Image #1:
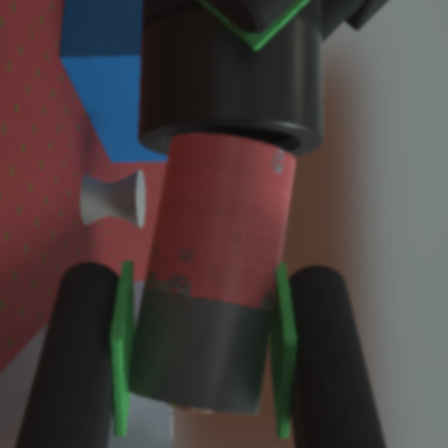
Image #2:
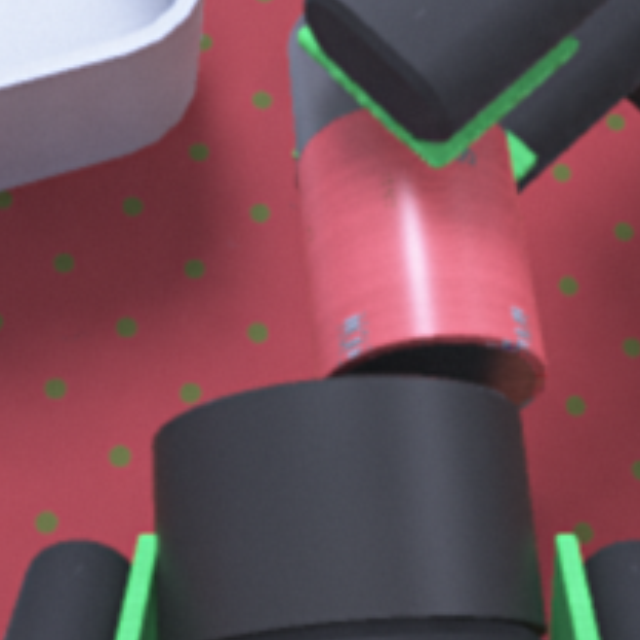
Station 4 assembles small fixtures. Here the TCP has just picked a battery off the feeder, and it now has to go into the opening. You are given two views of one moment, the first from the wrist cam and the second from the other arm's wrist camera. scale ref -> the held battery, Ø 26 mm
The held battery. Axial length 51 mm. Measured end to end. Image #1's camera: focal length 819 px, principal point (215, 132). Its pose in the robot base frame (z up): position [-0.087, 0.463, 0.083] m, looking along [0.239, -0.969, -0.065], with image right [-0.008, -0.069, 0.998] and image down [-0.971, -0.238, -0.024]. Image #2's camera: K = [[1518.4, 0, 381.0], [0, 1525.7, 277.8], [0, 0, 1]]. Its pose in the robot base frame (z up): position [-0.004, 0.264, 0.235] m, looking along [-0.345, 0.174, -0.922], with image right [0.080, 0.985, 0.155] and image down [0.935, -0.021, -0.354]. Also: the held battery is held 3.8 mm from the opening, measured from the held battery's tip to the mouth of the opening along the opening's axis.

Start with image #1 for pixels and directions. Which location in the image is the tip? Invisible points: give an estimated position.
(233, 149)
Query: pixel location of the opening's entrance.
(230, 143)
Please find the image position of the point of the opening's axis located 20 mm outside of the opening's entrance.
(229, 235)
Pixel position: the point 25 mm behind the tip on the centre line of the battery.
(212, 271)
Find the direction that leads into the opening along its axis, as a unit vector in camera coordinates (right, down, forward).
[0.01, -0.97, 0.24]
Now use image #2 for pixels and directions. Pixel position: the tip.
(432, 392)
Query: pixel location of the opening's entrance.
(337, 432)
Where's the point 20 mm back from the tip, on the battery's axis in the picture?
(413, 240)
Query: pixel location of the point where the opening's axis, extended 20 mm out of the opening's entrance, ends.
(324, 264)
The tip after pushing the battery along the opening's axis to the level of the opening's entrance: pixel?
(435, 425)
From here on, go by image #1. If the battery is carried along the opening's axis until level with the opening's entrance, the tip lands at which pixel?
(233, 131)
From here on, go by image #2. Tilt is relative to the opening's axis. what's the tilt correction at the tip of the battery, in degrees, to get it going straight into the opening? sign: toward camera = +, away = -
-9°
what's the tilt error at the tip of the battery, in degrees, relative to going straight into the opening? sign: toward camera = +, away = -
+9°
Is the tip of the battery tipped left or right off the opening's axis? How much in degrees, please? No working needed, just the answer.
Right, 1°
